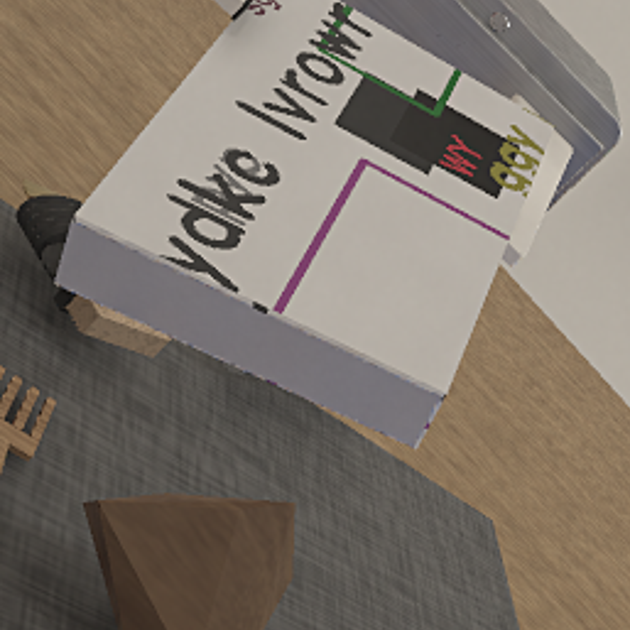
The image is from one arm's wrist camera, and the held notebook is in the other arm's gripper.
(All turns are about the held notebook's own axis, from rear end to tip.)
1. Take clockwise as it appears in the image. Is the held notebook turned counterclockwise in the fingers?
yes
